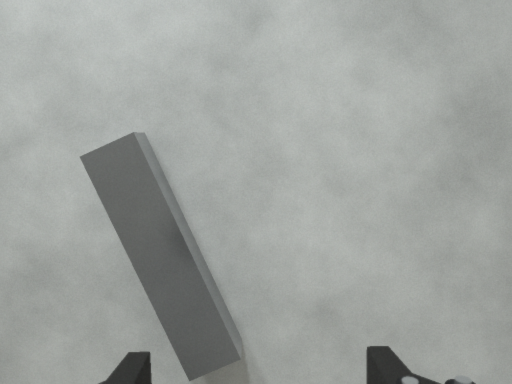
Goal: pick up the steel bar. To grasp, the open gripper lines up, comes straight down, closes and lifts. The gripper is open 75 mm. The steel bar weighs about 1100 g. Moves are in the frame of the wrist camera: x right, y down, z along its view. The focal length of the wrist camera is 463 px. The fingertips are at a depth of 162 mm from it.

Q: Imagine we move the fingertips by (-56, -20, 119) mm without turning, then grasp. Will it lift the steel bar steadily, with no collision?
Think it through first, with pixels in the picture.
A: Open fingertips: (103, 268) and (227, 265)
Their height above the table: 15 mm
Way in: clear.
The fingers overlap it by 13 mm from their tips.
Width at the pads: 44 mm
Once gripped, the pads press on it about 20° from head-on.
Weight: about 1100 g
Center of mass: (166, 254), 8 mm horizontally from the middle of where it's gripped
That's more twist than the pads can resist.
Answer: No

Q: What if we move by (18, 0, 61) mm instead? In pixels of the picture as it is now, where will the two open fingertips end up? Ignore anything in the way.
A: (217, 330) and (373, 326)

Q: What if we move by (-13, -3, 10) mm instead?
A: (121, 364) and (324, 359)

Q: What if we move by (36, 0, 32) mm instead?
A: (253, 351) and (433, 347)

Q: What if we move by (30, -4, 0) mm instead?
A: (237, 373) and (452, 367)
